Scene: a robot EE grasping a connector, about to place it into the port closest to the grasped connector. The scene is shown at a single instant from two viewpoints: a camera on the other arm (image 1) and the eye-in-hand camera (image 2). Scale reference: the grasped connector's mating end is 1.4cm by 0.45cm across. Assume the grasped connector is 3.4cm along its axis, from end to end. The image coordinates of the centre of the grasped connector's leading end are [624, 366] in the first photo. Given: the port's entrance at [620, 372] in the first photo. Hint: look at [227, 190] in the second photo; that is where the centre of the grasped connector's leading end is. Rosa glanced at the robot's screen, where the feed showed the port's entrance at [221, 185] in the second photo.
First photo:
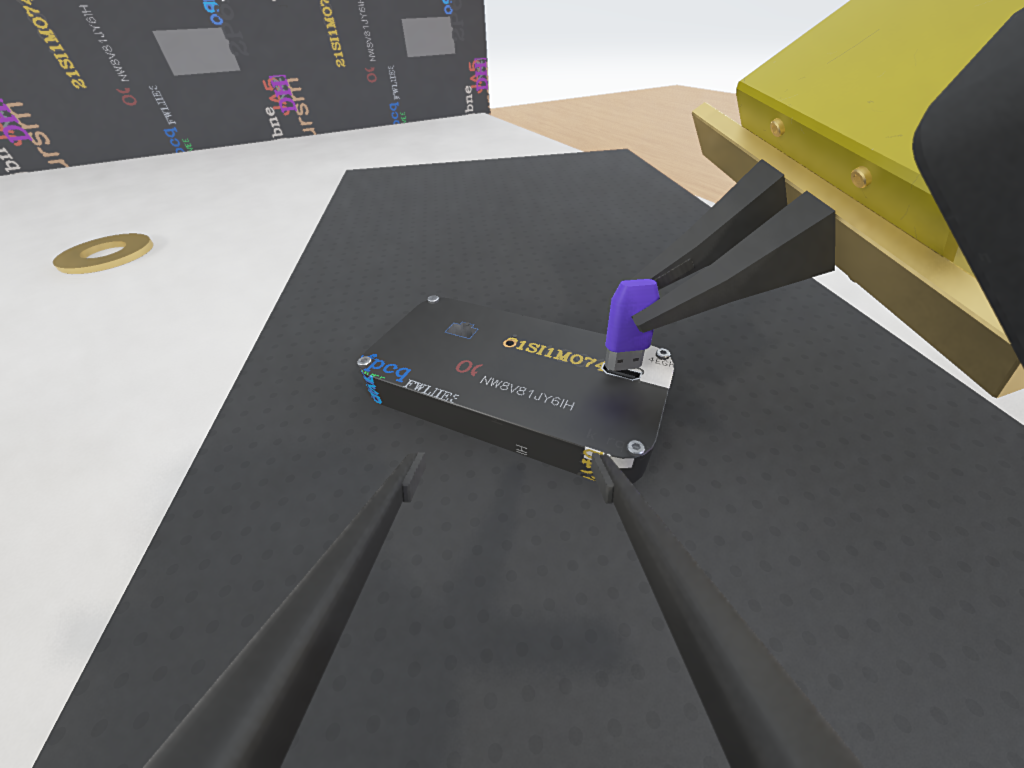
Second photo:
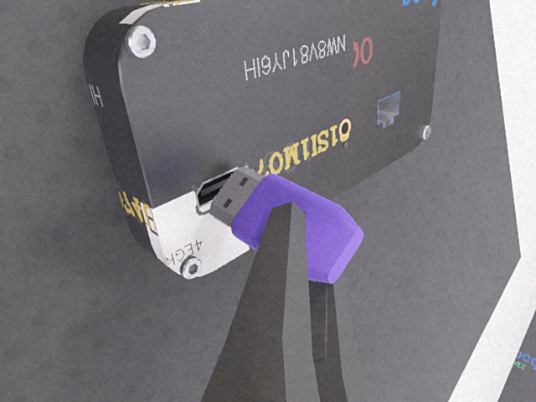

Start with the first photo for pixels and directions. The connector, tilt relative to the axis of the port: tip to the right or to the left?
Right
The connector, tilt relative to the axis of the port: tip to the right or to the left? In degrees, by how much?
Right, 2 deg
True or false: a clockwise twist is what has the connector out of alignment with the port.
False
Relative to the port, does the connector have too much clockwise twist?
No.
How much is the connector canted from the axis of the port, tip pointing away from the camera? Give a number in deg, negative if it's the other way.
-9
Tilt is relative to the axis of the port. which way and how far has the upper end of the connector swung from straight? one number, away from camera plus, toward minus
+9°
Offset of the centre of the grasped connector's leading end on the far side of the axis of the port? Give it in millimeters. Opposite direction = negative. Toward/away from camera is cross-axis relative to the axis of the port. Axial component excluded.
0
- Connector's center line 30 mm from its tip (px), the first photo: [636, 292]
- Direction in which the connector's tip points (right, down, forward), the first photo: [0.02, 0.82, 0.57]
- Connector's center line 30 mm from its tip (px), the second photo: [330, 247]
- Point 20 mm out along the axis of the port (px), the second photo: [280, 210]
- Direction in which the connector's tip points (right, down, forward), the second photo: [-0.73, -0.39, 0.56]
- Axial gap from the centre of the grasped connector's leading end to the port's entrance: 3 mm
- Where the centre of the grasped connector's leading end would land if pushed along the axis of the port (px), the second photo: [219, 186]
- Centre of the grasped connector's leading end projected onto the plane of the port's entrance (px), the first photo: [622, 372]
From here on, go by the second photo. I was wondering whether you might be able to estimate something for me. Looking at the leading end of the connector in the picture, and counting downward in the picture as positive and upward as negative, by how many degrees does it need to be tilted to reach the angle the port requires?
+4°
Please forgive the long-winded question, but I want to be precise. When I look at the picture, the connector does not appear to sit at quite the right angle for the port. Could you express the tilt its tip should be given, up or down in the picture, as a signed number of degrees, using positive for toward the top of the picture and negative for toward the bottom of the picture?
-4°
